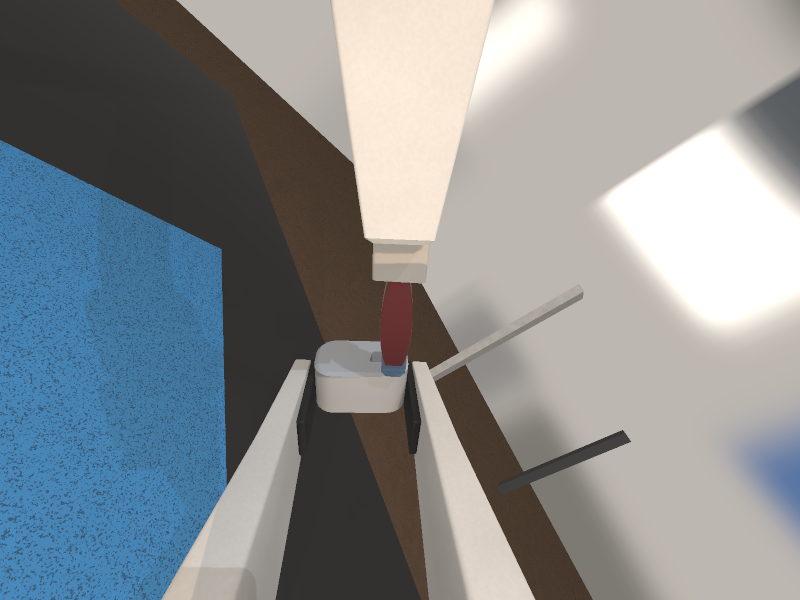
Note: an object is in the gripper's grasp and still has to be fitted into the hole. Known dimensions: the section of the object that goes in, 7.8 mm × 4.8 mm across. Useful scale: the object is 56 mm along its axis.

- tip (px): (393, 373)
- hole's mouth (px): (382, 356)
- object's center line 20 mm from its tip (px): (396, 323)
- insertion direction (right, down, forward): [-0.09, 0.85, 0.51]
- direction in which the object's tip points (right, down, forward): [-0.06, 0.86, 0.51]
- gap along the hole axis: 1.5 mm
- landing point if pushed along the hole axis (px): (392, 376)
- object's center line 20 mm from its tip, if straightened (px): (398, 323)
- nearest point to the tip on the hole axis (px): (382, 353)
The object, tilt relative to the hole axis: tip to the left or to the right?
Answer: right
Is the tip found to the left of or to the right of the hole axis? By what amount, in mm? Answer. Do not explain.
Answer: 4.2 mm right
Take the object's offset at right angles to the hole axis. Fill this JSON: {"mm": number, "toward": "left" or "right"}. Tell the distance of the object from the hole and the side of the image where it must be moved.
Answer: {"mm": 4.2, "toward": "left"}
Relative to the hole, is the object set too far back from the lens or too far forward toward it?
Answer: Too far forward toward the lens, 9.6 mm.
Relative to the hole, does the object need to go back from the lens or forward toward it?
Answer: Back from the lens, 9.6 mm.
